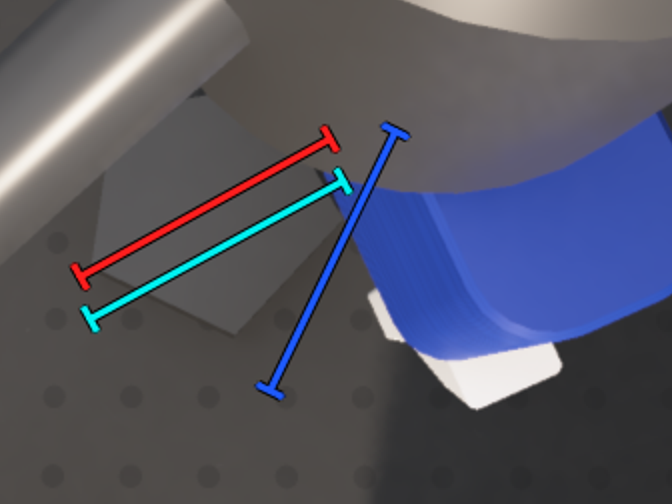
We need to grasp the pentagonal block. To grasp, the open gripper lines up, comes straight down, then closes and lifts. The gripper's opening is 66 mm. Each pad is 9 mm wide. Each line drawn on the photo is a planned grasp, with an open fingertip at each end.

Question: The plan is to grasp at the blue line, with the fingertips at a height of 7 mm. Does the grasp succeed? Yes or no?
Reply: No
